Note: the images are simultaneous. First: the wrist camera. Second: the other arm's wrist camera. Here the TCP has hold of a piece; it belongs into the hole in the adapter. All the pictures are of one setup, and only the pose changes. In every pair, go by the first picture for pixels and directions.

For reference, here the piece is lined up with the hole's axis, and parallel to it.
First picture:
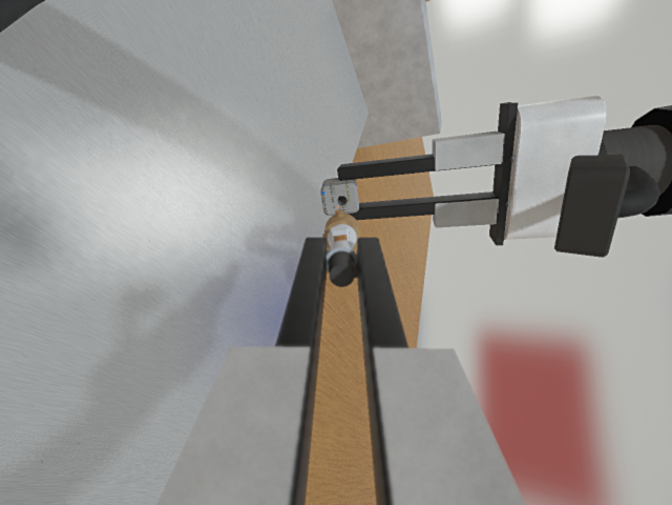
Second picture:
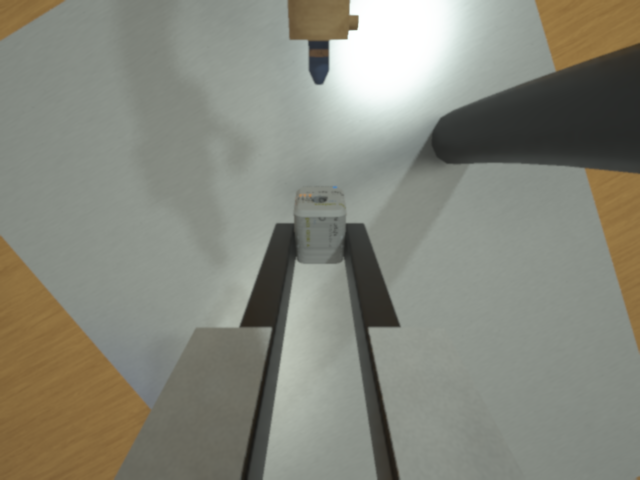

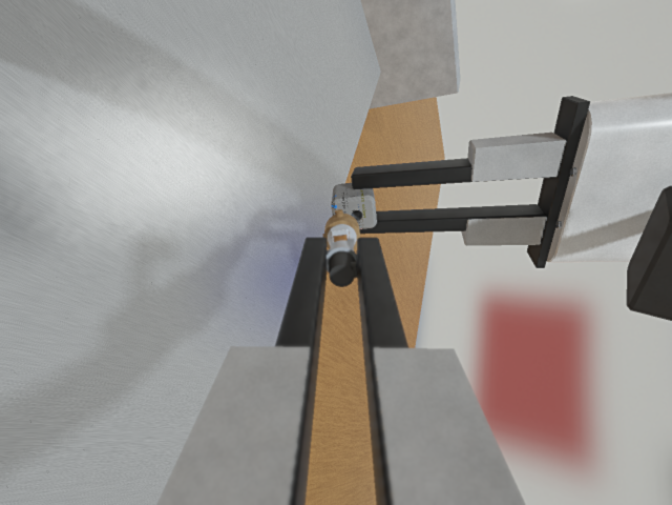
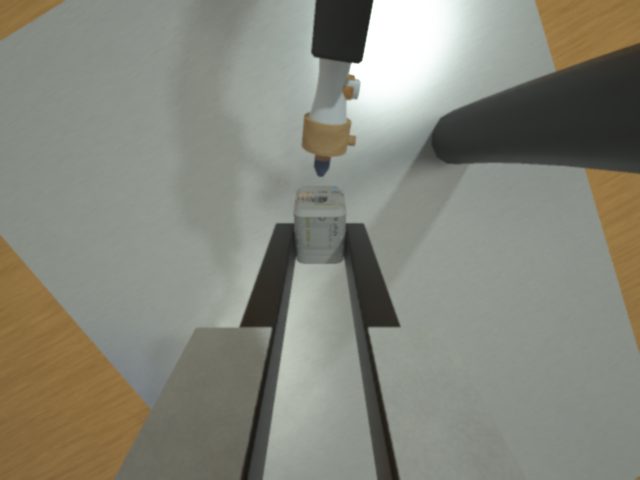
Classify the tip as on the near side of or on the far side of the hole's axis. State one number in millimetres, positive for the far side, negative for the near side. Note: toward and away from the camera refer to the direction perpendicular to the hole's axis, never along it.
0.6
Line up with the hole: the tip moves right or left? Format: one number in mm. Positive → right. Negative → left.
9.8
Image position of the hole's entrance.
[356, 215]
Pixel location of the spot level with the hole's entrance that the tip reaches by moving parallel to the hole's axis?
[342, 216]

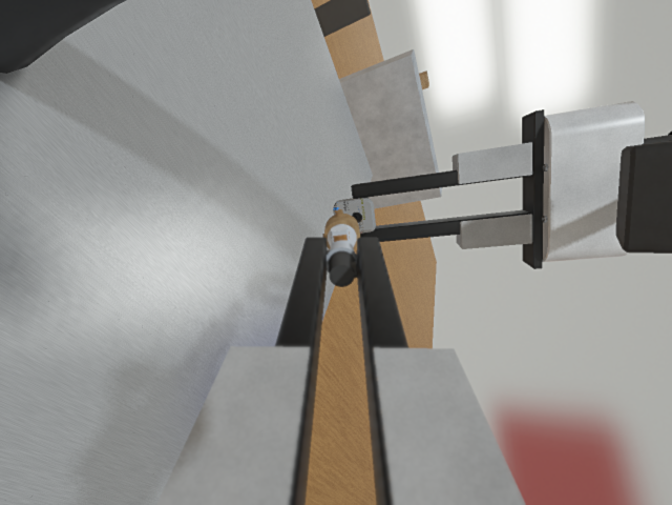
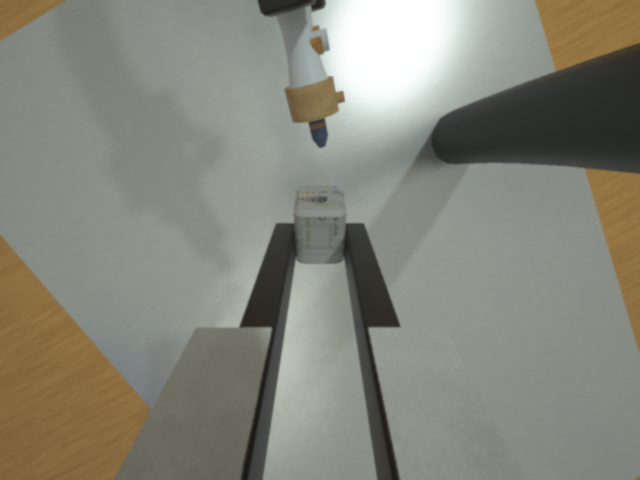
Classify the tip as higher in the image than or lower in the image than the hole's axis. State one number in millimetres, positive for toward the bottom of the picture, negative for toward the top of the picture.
0.1
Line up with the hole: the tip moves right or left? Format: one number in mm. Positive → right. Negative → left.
10.6
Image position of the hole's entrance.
[356, 217]
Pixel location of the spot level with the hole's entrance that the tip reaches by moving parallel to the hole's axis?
[342, 217]

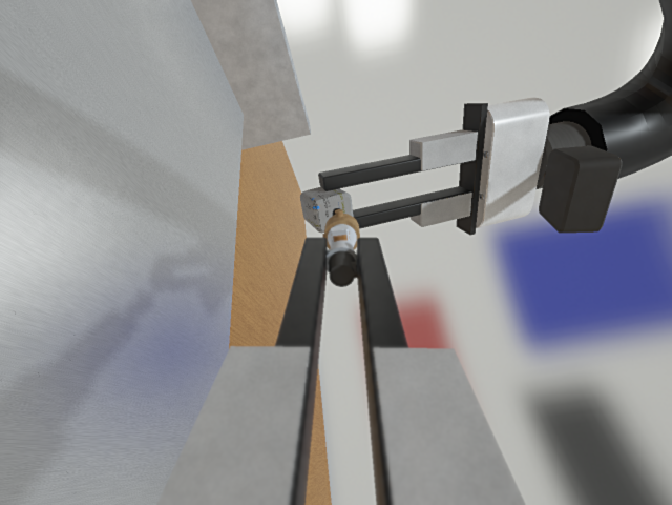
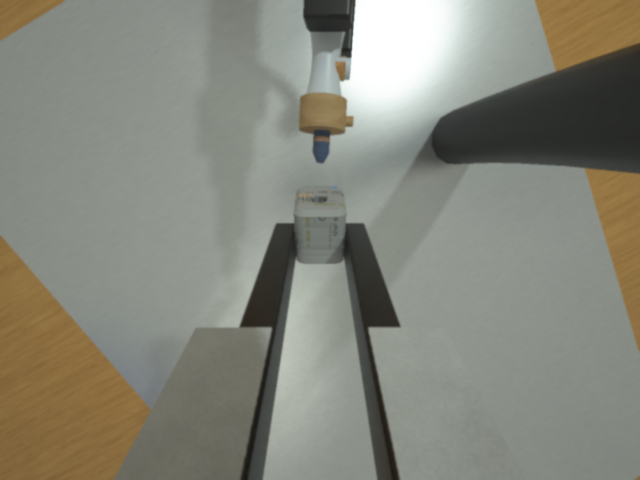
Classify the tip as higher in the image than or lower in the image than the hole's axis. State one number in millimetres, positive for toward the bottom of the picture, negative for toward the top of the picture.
0.1
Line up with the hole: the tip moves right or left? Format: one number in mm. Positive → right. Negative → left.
4.1
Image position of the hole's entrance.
[337, 213]
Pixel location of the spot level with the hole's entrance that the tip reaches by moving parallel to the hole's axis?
[332, 214]

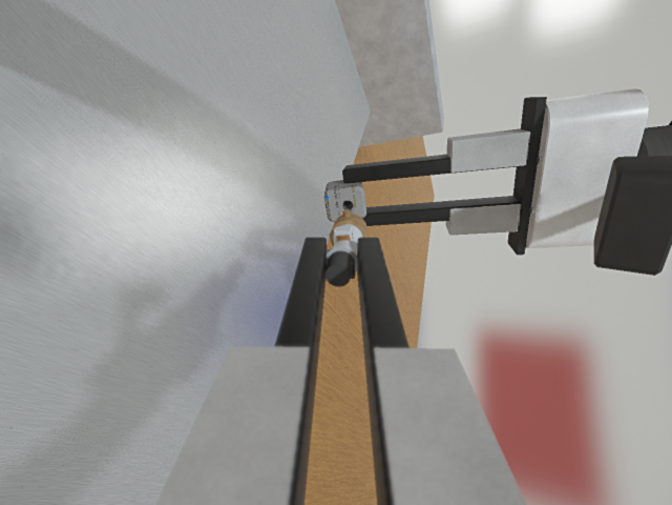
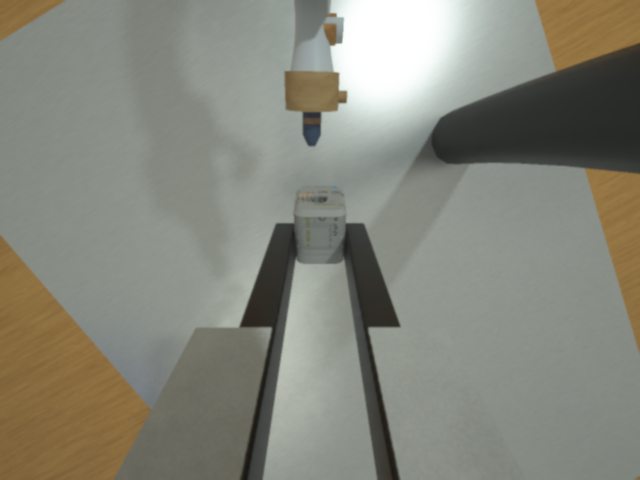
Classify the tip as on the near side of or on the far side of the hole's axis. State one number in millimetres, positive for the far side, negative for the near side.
3.0
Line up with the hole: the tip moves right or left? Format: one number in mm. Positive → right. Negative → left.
-2.1
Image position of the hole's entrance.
[347, 205]
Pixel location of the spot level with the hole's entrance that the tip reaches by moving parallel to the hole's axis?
[351, 209]
